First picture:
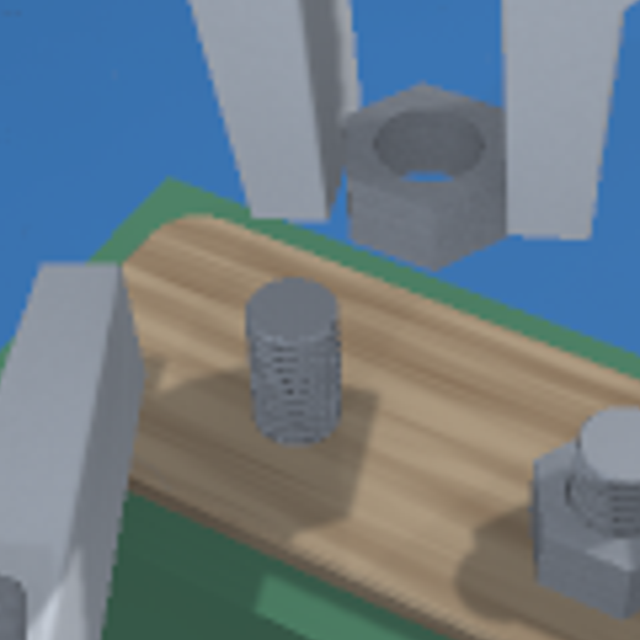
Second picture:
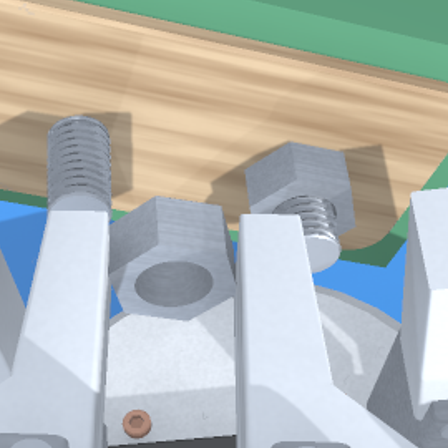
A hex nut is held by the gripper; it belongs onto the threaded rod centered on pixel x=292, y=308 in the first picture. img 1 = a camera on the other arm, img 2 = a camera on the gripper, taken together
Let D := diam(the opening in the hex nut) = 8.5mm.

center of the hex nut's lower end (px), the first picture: (427, 207)
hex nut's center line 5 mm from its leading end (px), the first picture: (428, 161)
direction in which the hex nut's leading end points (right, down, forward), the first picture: [0.01, 0.67, 0.74]
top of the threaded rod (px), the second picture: (79, 215)
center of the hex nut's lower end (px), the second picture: (170, 234)
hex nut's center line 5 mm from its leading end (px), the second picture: (173, 271)
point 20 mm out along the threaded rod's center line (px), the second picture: (81, 356)
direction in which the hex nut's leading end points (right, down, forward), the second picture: [-0.03, -0.79, 0.61]
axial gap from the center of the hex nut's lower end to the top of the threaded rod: 0.0079 m
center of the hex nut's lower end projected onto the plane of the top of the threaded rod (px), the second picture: (166, 181)
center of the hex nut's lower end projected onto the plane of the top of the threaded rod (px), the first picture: (425, 278)
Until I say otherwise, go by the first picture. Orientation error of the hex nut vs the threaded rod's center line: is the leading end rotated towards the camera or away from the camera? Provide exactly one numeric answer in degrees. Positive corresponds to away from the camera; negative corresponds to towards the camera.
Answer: 2
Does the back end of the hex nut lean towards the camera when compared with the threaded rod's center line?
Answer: yes
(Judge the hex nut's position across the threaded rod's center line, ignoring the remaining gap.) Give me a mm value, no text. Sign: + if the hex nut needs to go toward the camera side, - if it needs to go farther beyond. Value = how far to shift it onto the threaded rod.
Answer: 3.3
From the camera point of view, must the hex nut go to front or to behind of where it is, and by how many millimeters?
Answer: To front, 3.3 mm
